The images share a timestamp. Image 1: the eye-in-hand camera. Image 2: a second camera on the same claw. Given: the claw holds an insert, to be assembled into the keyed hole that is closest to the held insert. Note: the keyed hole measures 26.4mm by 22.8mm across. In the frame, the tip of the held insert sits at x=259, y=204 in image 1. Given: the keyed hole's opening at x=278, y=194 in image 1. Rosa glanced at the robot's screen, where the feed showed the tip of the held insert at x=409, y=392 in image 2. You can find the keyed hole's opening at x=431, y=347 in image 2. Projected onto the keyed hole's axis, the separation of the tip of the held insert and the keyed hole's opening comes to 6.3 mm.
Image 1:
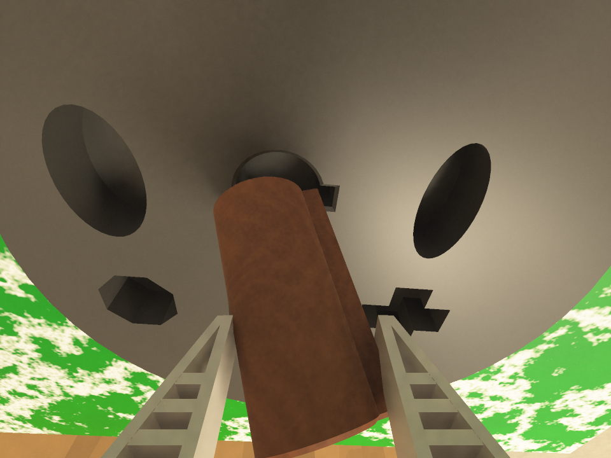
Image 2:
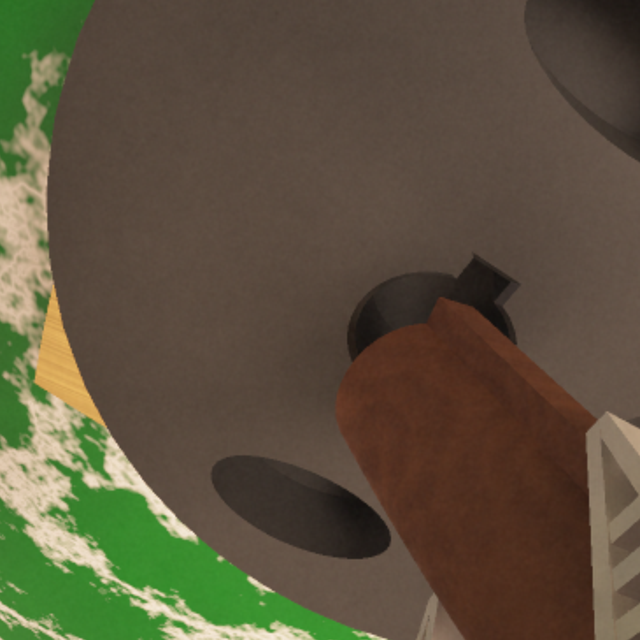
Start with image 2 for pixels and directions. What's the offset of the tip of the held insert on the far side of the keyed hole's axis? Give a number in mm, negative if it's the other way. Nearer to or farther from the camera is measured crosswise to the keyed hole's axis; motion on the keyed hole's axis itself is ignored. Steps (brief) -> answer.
Image 2: tip at x=409, y=392, keyed hole at x=431, y=347
Image 1: tip at x=259, y=204, keyed hole at x=278, y=194
Let g be the gap along the axis, d the offset away from image 2's camera, and s the offset to the right in image 2
s ≈ -2.1 mm
In image 2 it looks 6.6 mm out along the axis: 0.58 g + 0.81 d + 0.02 s = 6.6
In image 1 it looks -4.3 mm across the axis (right is positive): -0.86 d + 0.51 s = -4.3
Solving: g = 6.2 mm, d = 3.8 mm
Answer: +3.8
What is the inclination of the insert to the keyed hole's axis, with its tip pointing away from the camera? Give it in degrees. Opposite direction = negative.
+8
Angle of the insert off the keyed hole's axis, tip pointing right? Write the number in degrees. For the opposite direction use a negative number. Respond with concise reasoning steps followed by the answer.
Tip at x=409, y=392
30 mm back along its center line: x=522, y=538
If it were straight, that would be at x=383, y=572
The difference has a component of 135.2 px right
At about 9.44 px/mm, that's 135.2 / 9.44 = 14.3 mm
Its tail end leans asin(14.3 / 30) = 28° that way, so its tip points left
Answer: -28
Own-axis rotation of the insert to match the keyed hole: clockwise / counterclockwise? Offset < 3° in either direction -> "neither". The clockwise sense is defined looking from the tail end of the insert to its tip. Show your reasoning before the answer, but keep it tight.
Across its tip, its midline runs from x=377, y=461 to x=445, y=316
Matched to the keyed hole, that would run from x=371, y=460 to x=451, y=318
So it's rolled about 5° counterclockwise
Answer: clockwise
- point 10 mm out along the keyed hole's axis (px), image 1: x=274, y=215
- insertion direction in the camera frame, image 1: [0.01, -0.59, 0.81]
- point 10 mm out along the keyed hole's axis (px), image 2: x=425, y=391
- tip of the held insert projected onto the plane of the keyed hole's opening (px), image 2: x=413, y=365
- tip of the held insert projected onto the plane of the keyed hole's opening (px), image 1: x=262, y=191
